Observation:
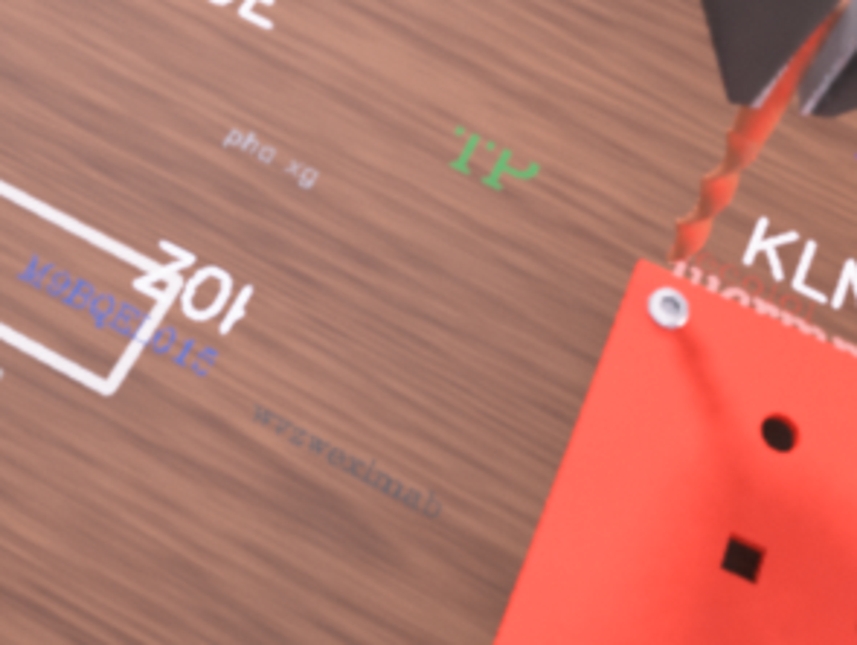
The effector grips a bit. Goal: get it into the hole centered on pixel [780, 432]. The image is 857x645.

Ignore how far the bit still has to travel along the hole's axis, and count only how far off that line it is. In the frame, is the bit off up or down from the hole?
up
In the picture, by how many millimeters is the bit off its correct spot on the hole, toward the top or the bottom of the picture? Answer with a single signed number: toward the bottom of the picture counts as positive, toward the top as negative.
-20.9 mm
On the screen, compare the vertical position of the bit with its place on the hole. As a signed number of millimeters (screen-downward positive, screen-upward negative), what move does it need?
+20.9 mm
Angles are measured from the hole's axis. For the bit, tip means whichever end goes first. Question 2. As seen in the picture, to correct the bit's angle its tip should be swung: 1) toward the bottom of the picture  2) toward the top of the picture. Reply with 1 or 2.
2
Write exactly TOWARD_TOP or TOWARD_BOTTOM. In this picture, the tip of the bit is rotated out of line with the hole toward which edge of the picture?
TOWARD_BOTTOM
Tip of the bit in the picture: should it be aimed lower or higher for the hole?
higher
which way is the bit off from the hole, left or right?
left
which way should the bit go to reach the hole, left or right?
right
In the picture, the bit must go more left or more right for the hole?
More right
